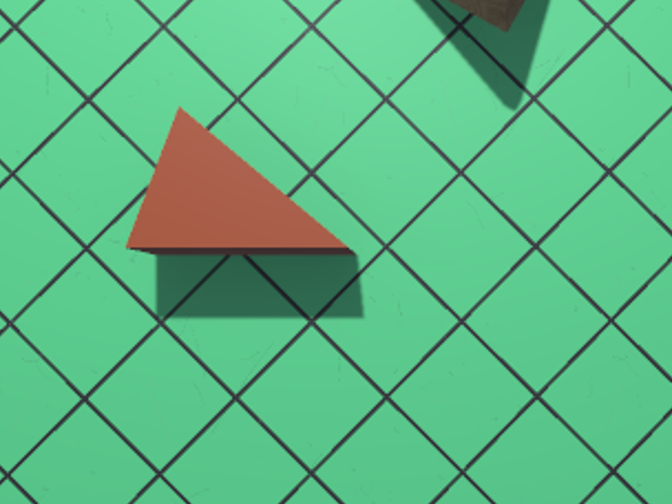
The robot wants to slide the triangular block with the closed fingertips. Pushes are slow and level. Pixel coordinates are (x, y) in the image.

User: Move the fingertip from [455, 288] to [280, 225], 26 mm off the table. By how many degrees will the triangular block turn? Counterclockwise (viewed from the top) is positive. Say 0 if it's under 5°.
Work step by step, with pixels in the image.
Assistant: In the image, it goes mostly left.
The center of mass is at [229, 206]. Projected to the push's height, it's at [222, 203].
The push's line passes through the center of mass.
Pushing left, through the center of mass, slides it with almost no turn.
Answer: 0
